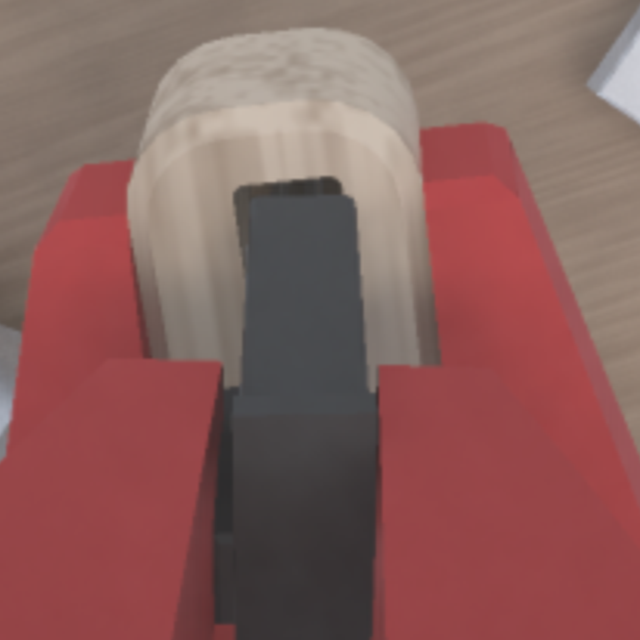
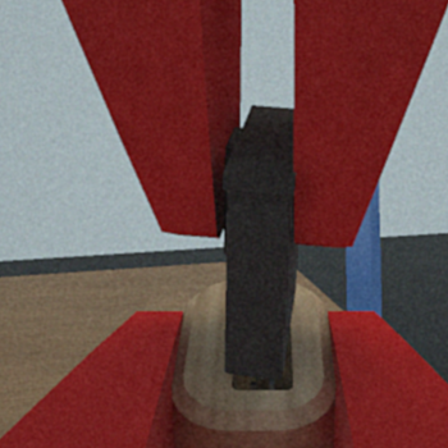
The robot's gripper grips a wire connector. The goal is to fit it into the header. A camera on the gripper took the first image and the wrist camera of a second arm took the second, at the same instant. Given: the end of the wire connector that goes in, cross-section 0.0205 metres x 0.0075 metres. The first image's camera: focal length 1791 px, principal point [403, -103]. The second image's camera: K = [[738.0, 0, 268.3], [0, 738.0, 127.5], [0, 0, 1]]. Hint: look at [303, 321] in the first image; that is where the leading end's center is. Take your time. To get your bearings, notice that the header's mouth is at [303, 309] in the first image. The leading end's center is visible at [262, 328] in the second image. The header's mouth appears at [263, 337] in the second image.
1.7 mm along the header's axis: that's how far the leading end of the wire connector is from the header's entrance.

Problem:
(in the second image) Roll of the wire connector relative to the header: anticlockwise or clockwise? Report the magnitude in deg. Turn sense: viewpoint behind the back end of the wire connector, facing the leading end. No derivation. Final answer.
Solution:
7.1 deg clockwise
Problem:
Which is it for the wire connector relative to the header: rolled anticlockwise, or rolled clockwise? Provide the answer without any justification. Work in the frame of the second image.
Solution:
clockwise
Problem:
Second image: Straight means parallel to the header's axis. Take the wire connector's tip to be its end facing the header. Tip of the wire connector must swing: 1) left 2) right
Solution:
2
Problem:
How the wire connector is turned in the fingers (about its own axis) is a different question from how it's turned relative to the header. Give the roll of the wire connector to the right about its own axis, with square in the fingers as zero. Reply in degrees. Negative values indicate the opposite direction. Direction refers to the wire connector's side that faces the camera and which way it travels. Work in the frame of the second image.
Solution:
1.4
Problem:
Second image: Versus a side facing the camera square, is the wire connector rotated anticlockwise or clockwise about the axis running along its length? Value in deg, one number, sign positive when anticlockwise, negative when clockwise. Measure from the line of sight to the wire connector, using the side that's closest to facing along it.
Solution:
-6.1
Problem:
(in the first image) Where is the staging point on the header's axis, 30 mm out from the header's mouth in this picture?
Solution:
[286, 576]
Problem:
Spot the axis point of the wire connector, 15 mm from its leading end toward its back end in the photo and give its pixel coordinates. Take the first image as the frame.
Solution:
[303, 441]
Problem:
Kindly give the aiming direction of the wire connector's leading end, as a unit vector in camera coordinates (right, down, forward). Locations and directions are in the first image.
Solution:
[-0.06, -0.29, 0.96]
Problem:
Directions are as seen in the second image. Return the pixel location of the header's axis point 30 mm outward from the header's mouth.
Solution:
[262, 141]
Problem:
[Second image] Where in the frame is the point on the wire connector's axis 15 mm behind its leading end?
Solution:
[266, 234]
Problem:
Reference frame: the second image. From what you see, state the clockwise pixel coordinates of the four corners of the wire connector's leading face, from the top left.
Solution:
[247, 283], [296, 288], [281, 381], [223, 375]
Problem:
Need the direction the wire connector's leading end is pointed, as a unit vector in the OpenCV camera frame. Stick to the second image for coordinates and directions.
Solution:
[-0.04, 0.92, 0.38]
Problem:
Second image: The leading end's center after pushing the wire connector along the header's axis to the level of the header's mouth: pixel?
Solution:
[263, 337]
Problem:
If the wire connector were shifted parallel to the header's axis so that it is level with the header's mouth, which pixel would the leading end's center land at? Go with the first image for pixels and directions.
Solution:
[304, 309]
